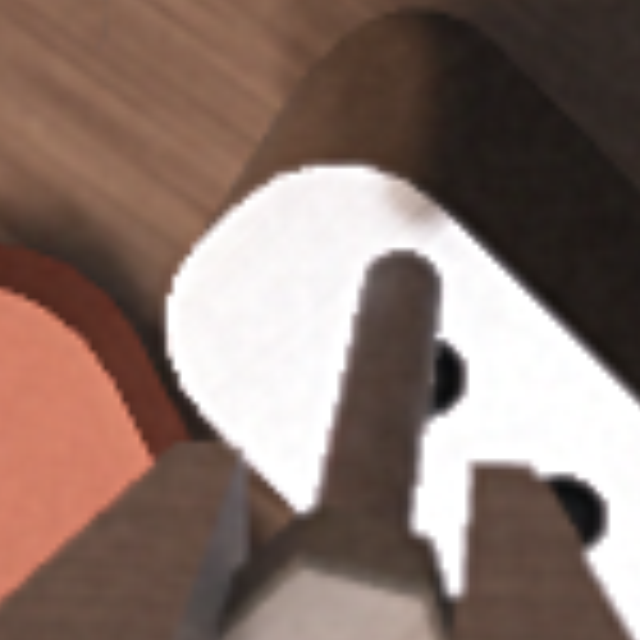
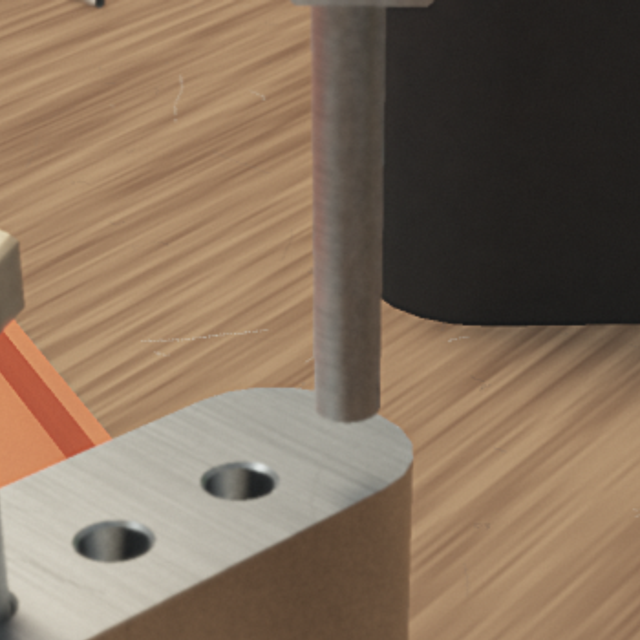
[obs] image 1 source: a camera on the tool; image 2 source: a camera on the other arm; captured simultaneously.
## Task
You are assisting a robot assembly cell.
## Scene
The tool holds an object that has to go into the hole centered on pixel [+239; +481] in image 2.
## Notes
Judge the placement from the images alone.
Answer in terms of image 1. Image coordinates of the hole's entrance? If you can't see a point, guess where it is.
(421, 376)
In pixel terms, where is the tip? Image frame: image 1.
(402, 288)
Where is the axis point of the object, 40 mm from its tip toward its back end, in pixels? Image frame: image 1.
(351, 583)
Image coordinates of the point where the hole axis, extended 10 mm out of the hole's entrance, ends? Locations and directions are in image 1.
(403, 436)
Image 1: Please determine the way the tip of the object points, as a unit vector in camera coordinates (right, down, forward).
[0.05, -0.27, 0.96]
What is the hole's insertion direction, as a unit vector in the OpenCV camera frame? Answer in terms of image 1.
[0.11, -0.27, 0.96]
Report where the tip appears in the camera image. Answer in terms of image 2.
(347, 405)
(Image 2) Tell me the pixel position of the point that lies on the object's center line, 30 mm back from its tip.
(348, 70)
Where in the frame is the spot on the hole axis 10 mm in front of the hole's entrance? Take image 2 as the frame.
(237, 378)
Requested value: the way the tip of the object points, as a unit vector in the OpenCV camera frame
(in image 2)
[0.00, 0.78, 0.63]
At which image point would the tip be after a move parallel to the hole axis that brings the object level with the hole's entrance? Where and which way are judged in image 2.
(346, 478)
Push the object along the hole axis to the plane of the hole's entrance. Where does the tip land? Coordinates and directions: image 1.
(415, 251)
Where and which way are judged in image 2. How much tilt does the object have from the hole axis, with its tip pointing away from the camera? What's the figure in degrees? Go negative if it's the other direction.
3.7
